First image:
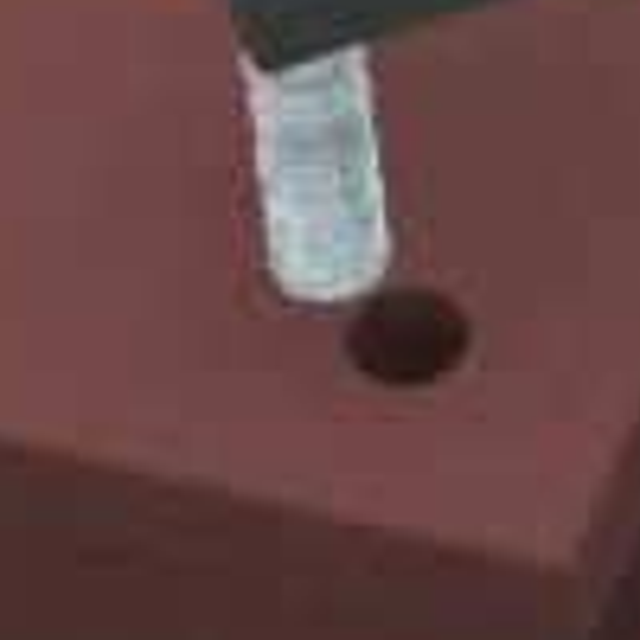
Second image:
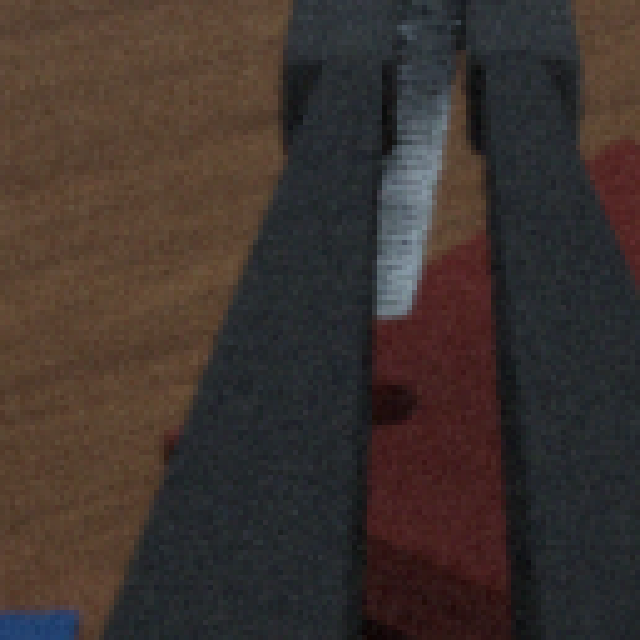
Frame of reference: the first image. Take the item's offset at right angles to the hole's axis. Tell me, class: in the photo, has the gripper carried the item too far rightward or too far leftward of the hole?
It has carried it too far leftward.
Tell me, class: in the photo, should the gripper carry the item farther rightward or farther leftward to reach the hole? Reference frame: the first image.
It should carry it farther rightward.
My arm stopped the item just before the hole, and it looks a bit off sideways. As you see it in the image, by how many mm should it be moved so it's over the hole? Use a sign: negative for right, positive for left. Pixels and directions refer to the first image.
-3.1 mm
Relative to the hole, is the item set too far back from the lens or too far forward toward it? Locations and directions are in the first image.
Too far forward toward the lens, 0.6 mm.
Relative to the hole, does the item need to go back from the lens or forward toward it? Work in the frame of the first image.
Back from the lens, 0.6 mm.
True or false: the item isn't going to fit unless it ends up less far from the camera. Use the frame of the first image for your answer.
False
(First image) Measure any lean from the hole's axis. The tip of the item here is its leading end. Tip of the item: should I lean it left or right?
Right.
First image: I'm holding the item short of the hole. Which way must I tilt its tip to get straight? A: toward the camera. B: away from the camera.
B
